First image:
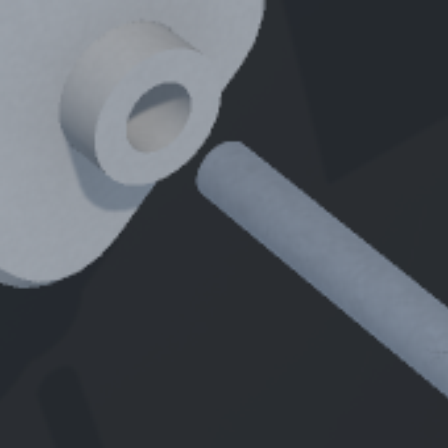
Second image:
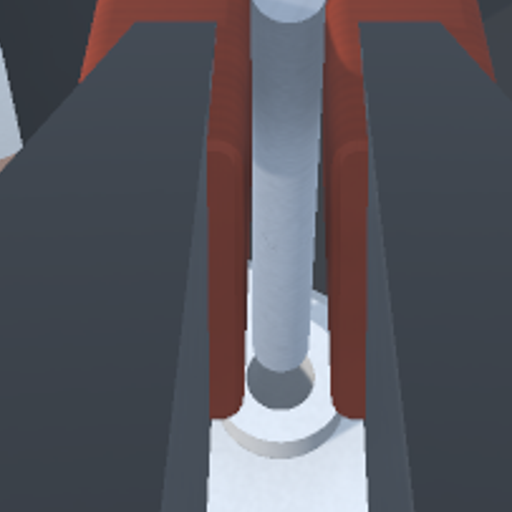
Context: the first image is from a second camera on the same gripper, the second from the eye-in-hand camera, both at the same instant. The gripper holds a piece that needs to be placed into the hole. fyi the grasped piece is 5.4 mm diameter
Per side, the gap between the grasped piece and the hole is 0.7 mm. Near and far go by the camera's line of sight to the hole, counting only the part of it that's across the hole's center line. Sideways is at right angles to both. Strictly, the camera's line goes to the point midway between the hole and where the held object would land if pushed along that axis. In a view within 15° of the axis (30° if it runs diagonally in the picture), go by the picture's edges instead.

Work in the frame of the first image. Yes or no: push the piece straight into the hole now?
Yes. It's lined up and straight, so guide it straight in.
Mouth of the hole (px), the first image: x=158, y=117
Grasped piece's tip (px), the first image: x=222, y=169
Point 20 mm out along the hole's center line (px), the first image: x=307, y=236
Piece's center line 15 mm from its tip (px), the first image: x=337, y=262
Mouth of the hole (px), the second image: x=280, y=377
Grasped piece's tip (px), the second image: x=280, y=344
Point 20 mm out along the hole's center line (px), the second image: x=279, y=300
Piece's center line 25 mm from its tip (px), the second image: x=283, y=240
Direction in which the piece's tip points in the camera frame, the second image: [-0.01, 0.54, 0.84]
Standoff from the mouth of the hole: 8.8 mm
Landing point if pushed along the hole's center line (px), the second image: x=281, y=376
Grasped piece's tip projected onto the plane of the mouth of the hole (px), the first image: x=158, y=118
